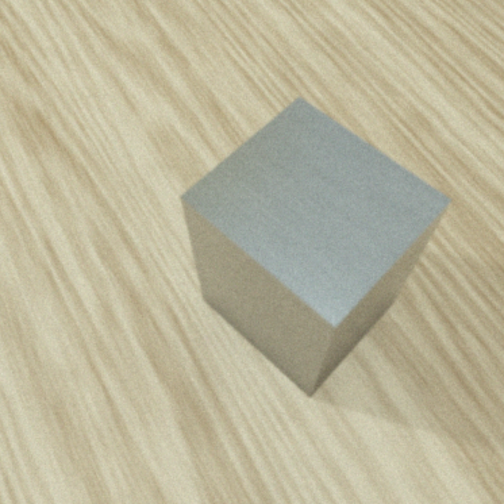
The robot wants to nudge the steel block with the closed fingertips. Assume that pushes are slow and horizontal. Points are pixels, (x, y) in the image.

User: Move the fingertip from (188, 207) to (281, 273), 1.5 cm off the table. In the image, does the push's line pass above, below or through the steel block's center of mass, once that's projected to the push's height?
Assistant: Through it

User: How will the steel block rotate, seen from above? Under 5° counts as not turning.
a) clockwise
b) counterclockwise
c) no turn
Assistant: c
